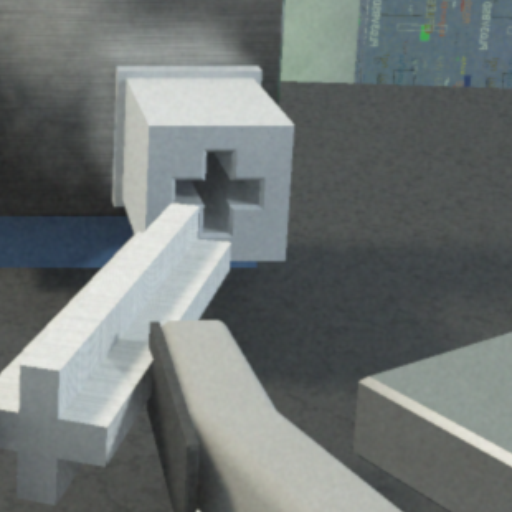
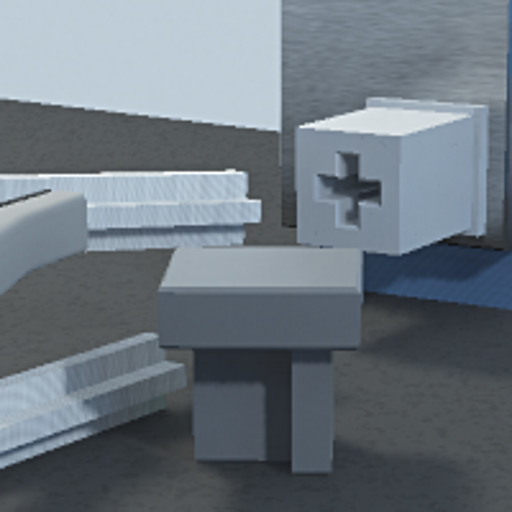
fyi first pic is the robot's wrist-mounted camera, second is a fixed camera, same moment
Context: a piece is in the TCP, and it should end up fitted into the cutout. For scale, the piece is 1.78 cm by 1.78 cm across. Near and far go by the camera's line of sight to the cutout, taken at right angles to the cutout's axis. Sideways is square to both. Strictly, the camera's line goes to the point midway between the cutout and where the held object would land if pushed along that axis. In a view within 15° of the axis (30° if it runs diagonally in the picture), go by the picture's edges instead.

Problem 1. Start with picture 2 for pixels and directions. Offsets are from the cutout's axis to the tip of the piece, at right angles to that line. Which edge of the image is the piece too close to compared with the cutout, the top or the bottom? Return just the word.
top
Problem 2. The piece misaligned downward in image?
No
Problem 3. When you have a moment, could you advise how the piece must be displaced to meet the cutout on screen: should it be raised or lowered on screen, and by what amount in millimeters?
Lowered, 4.0 mm
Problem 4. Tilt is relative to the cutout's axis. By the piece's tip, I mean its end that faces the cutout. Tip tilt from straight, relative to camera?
18° toward the camera.
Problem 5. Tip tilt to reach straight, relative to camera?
18° away from the camera.
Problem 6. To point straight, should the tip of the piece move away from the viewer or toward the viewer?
away
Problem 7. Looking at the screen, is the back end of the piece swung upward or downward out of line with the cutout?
upward
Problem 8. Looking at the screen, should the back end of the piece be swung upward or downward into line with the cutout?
downward
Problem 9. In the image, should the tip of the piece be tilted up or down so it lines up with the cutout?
up
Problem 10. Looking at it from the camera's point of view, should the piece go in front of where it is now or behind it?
front
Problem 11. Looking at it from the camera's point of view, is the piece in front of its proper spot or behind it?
behind
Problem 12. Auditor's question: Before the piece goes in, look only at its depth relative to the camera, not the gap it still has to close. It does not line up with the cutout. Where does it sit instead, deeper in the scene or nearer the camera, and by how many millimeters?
Deeper in the scene, 12.0 mm
